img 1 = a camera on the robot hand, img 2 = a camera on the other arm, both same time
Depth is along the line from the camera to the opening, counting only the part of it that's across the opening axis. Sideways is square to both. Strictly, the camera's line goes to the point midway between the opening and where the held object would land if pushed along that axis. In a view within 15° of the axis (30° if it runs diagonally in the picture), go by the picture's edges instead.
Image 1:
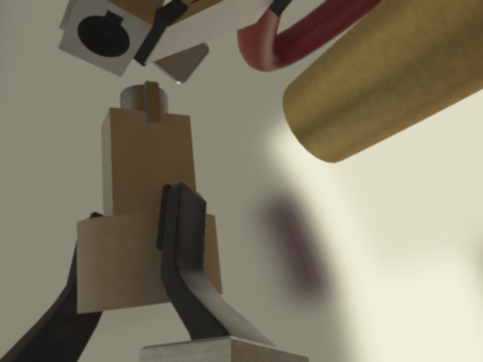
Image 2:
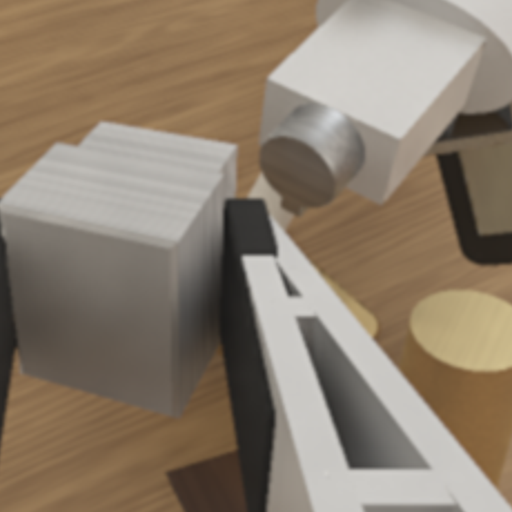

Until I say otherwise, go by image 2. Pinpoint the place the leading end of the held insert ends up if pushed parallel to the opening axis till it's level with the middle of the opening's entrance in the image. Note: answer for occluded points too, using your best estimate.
[268, 222]
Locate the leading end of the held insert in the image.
[296, 173]
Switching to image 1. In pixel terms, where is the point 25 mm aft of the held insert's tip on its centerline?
[148, 185]
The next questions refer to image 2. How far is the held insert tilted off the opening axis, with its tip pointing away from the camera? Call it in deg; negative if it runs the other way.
16
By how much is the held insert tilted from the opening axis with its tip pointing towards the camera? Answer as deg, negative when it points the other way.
-16
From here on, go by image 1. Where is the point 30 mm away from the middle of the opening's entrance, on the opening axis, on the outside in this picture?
[80, 125]
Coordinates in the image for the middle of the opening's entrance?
[104, 37]
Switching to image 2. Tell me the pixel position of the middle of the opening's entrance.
[168, 207]
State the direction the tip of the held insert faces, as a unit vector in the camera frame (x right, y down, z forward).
[-0.61, 0.60, -0.51]
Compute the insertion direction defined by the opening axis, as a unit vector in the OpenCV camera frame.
[-0.41, 0.54, -0.74]
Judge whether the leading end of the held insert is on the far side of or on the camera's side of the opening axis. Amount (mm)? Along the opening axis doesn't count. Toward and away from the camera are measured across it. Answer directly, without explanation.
6.6 mm to the camera's side
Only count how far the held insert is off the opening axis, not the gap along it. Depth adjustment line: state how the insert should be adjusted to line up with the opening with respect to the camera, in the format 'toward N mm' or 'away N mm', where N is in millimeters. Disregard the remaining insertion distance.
away 6.6 mm
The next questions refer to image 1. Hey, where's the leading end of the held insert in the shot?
[143, 95]
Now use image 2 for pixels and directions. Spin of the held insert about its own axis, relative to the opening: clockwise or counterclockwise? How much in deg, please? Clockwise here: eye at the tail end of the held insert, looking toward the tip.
9° counterclockwise
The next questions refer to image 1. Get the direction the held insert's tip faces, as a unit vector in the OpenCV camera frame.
[-0.11, -0.96, 0.25]
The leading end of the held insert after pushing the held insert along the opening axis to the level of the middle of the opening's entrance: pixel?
[149, 62]
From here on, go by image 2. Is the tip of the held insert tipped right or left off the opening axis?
Left
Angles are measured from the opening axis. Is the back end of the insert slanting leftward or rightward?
It slants rightward.
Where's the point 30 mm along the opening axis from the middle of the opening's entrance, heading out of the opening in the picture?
[240, 107]
